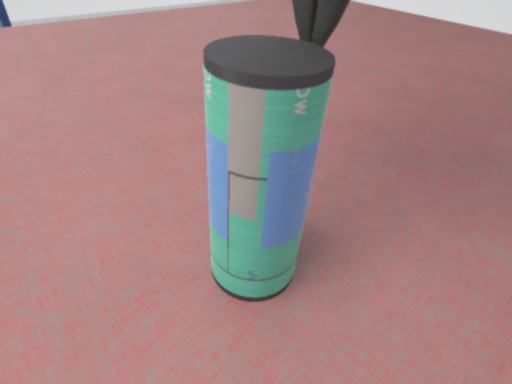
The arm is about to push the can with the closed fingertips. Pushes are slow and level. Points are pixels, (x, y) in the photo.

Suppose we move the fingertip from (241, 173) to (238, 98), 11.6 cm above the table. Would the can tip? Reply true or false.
true
